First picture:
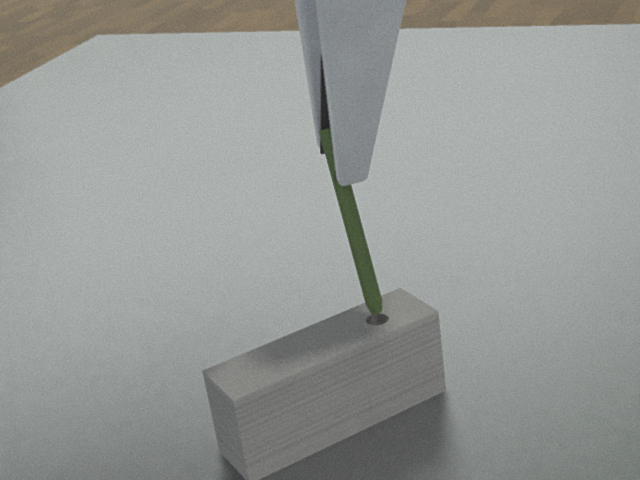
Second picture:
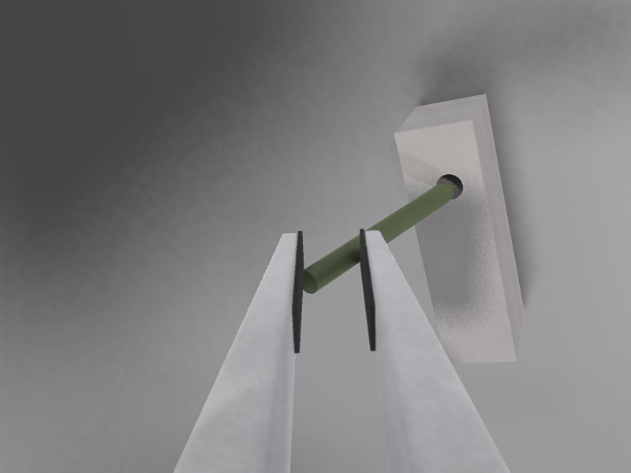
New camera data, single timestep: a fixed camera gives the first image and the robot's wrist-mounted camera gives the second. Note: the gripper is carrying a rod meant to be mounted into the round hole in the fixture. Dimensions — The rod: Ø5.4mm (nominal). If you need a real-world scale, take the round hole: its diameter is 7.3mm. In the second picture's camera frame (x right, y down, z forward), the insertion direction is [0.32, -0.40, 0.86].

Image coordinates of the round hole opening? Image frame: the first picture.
(377, 319)
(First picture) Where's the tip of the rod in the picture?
(376, 312)
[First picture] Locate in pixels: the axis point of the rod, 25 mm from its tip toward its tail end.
(356, 235)
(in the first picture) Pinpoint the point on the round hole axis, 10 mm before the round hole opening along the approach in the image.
(373, 291)
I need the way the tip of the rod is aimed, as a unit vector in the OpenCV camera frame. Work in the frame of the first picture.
[0.26, 0.96, 0.11]
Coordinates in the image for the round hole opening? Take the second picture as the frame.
(449, 187)
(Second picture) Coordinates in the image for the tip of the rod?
(448, 189)
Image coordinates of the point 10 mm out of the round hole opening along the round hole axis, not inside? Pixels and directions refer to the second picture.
(443, 200)
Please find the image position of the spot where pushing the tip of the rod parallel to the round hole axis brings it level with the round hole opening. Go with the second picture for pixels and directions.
(449, 186)
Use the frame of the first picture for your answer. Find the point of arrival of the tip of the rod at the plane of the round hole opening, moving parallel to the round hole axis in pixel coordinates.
(377, 319)
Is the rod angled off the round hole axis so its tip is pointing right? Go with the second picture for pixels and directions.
yes
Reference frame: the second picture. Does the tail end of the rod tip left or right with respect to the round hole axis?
left
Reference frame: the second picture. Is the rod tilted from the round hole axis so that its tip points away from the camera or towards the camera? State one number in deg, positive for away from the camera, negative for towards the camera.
-10
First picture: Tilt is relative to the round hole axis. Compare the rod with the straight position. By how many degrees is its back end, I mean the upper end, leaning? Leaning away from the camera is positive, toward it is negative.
+19°
